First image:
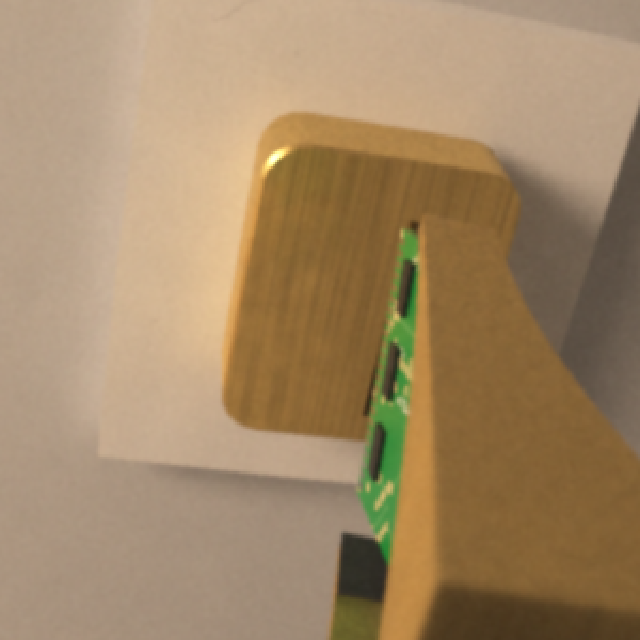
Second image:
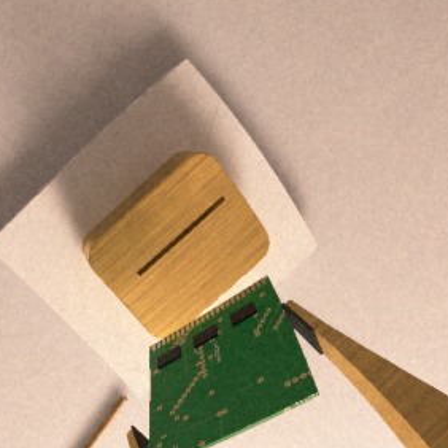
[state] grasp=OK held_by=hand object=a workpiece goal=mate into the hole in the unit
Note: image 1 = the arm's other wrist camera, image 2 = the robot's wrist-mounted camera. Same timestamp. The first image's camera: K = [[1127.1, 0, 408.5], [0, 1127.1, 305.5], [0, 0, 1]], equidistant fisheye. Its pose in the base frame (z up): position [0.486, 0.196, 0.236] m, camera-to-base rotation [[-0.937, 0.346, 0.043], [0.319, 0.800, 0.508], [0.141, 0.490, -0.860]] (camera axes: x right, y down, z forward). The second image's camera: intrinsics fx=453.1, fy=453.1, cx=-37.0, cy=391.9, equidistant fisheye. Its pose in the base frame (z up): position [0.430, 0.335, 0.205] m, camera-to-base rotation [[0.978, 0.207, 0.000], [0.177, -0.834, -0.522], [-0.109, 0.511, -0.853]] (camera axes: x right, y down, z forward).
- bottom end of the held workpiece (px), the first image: (382, 364)
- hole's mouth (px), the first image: (389, 323)
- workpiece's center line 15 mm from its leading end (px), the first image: (399, 388)
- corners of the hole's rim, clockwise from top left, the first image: (410, 220), (420, 222), (371, 416), (362, 415)
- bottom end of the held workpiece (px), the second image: (207, 313)
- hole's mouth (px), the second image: (182, 235)
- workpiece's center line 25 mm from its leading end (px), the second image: (218, 361)
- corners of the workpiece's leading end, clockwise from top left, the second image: (150, 345), (265, 275), (268, 279), (153, 348)
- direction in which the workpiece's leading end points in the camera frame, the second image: [0.30, -0.67, 0.68]
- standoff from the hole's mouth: 0.0417 m
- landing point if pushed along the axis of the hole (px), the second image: (170, 276)
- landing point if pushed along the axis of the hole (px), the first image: (358, 256)
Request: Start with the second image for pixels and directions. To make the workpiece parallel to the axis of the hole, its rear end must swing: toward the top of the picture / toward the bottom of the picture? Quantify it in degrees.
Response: up, 13 degrees
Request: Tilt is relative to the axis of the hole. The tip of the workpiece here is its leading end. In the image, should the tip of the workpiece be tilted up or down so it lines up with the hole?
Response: down
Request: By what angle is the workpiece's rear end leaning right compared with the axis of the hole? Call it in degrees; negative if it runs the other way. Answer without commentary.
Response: -11
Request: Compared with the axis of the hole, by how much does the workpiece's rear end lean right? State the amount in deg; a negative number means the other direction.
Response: -11
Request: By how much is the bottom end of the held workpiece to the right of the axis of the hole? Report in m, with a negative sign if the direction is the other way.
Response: -0.0024
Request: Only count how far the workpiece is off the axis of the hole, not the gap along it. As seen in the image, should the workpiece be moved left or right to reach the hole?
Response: Right
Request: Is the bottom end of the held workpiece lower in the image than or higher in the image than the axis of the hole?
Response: lower
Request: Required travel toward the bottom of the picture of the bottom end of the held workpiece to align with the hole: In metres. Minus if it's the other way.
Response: -0.0176
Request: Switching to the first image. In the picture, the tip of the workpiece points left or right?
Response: left
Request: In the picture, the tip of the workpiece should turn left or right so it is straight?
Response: right
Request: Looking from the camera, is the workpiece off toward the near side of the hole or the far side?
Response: Near side
